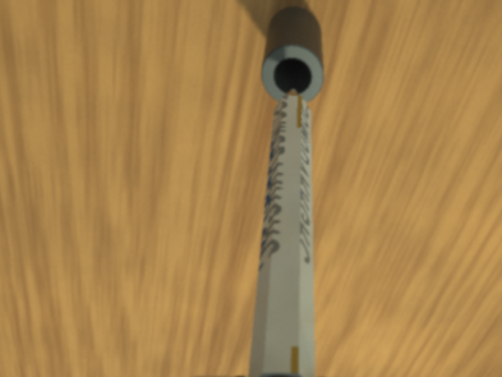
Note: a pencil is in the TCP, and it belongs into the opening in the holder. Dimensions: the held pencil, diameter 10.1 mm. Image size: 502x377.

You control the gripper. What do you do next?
It's lined up and straight, so guide it straight in.
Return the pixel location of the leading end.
[293, 91]
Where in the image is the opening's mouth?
[292, 76]
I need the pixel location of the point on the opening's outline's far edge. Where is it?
[291, 95]
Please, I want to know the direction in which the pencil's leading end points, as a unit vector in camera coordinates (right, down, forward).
[-0.05, -0.66, 0.75]
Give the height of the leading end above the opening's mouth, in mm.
10 mm
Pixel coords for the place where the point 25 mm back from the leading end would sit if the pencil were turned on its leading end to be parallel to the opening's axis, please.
[291, 133]
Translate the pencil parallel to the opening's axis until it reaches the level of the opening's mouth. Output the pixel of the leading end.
[293, 77]
